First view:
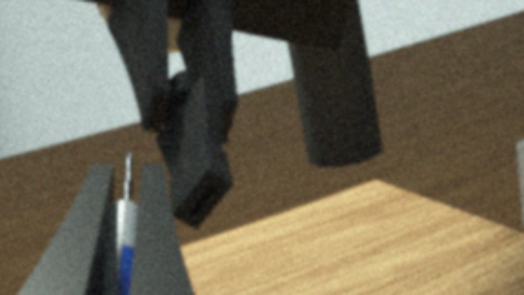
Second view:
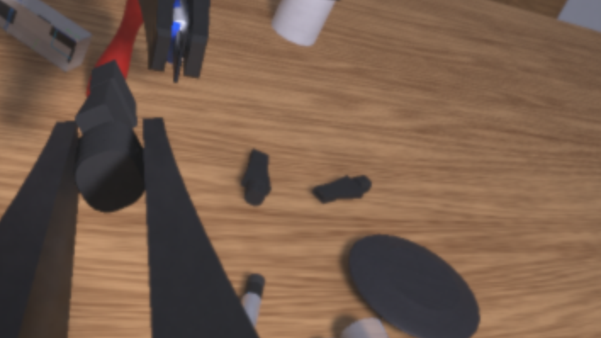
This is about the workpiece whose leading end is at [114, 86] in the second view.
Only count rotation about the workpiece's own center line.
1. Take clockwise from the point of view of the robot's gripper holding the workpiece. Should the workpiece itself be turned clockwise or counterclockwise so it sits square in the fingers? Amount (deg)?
clockwise, 22°
